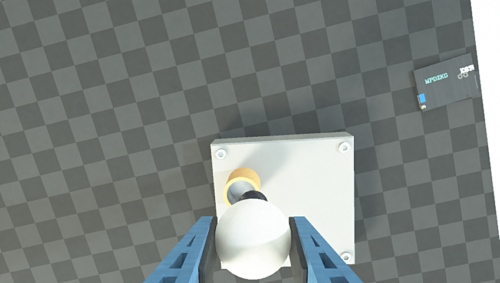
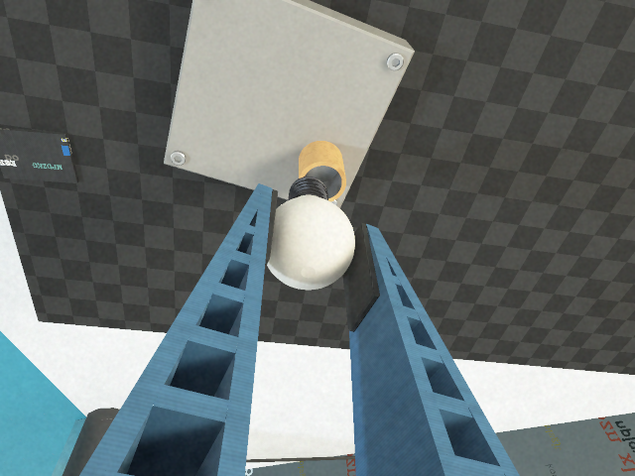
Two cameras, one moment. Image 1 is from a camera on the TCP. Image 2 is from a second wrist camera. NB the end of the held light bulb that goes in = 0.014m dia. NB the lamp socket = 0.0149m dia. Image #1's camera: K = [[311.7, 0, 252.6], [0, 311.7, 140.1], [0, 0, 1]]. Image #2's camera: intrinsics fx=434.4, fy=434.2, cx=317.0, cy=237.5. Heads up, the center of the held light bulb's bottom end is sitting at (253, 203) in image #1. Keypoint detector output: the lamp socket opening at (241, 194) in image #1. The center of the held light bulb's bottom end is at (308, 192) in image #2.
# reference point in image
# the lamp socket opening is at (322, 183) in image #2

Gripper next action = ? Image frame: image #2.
Swing the held light bulb's back end 2 deg away from the camera, pivoting on its leading end. Move the held light bulb 5 mm right and 3 mm away from the camera. Then guide it straight in.
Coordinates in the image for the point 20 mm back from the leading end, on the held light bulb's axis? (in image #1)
(253, 223)
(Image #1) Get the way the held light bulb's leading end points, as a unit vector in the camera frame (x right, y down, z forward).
[0.00, -0.20, 0.98]
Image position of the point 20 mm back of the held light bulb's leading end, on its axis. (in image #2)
(308, 223)
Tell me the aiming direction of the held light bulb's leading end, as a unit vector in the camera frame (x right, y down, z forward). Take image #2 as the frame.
[-0.02, -0.57, 0.82]
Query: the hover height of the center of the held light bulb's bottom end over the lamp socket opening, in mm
11
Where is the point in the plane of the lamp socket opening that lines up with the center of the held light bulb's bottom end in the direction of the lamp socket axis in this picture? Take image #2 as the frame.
(307, 177)
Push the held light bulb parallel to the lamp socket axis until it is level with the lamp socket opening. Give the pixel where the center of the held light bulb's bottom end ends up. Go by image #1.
(253, 195)
